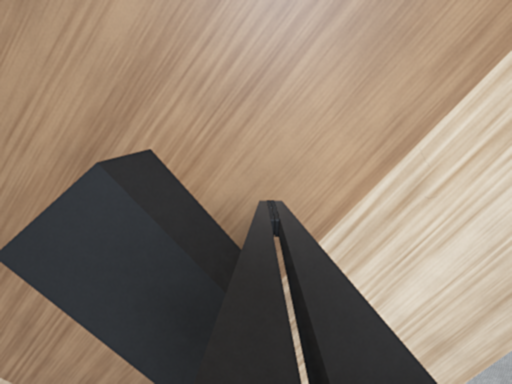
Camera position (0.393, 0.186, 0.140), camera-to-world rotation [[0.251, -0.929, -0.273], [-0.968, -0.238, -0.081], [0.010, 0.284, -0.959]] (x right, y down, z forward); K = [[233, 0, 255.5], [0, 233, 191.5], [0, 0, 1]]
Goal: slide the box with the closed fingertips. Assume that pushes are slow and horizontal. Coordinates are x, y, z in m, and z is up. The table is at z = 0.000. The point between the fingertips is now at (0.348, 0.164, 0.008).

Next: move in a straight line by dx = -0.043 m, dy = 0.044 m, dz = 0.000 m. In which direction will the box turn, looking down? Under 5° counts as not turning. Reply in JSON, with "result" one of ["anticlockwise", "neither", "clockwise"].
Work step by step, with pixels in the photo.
The push goes from (270, 206) to (186, 251).
In the photo, it goes mostly left.
The center of mass is at (166, 273). Projected to the push's height, it's at (175, 257).
The push's line passes through the center of mass.
Pushing left, through the center of mass, slides it with almost no turn.
Answer: {"result": "neither"}
